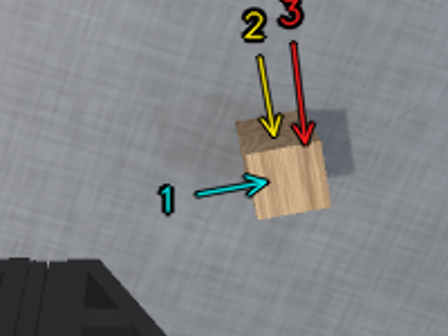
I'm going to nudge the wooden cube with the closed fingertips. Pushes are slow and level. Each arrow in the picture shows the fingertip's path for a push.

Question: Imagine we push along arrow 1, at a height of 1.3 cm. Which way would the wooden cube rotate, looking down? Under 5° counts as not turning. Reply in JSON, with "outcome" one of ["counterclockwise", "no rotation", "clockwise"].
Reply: {"outcome": "counterclockwise"}
